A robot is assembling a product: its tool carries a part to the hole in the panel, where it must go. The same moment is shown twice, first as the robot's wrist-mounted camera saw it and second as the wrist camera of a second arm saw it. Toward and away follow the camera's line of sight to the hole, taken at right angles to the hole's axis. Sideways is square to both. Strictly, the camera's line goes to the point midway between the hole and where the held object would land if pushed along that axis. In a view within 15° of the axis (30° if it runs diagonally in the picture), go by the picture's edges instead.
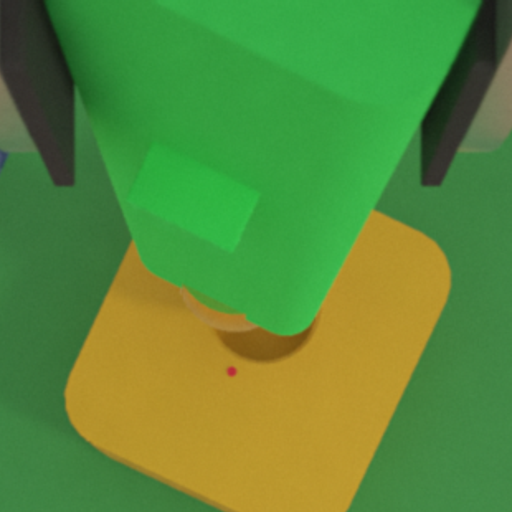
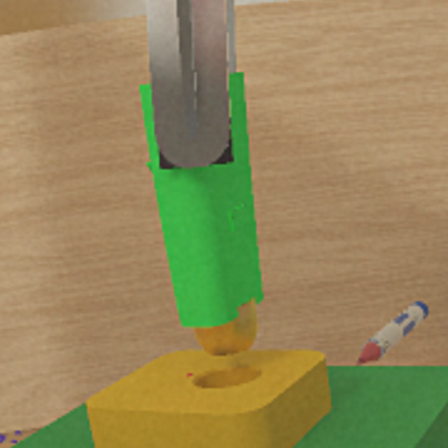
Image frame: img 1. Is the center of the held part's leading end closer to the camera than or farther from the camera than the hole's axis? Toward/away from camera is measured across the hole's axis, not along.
farther
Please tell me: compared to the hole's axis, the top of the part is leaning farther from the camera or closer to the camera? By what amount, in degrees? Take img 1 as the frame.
closer, 1°
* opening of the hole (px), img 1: (263, 305)
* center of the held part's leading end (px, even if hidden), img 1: (234, 282)
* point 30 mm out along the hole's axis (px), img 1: (266, 240)
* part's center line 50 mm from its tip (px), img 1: (241, 137)
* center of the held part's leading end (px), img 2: (229, 347)
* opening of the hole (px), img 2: (227, 376)
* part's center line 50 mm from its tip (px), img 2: (206, 190)
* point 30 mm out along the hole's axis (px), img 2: (213, 282)
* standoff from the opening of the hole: 8 mm
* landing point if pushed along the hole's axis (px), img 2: (232, 370)
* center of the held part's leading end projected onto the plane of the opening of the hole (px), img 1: (235, 297)
